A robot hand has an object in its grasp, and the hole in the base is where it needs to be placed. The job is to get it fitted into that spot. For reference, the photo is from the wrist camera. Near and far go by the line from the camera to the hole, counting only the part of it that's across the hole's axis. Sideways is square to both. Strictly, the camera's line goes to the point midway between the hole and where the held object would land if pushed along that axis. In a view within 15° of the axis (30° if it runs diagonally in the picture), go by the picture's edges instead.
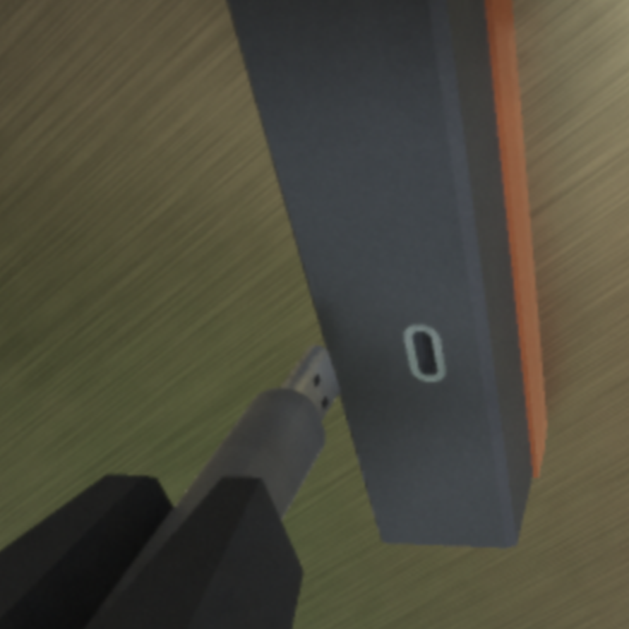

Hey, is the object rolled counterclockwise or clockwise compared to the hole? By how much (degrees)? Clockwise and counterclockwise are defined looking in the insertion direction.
Counterclockwise, 2°
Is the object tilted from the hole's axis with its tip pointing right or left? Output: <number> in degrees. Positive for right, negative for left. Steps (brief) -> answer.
Tip at x=324, y=368
10 mm back along its center line: x=276, y=443
If it were straight, that would be at x=276, y=443
The difference has a component of 0.0 px right
At about 9.86 px/mm, that's 0.0 / 9.86 = 0.0 mm
Its back end leans asin(0.0 / 10) = 0° that way
Answer: 0
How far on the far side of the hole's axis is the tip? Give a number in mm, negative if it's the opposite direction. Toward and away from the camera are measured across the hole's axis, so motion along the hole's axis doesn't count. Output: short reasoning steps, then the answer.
Tip at x=324, y=368, hole at x=425, y=353
Gap along the axis ≈ 9.3 mm
Pushed straight in, it lands at x=360, y=313
Its miss has a component of 11.2 px closer to the camera
Scale that way ≈ 5.29 px/mm
Offset = 11.2 / 5.29 = 2.1 mm
Answer: -2.1
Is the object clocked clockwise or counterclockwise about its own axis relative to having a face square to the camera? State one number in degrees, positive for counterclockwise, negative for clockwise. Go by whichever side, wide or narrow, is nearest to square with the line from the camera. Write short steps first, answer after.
Across its tip, its midline runs from x=314, y=368 to x=335, y=369
Square to the camera, that would run from x=315, y=364 to x=334, y=373
So it's rolled about 36° counterclockwise
Answer: 36
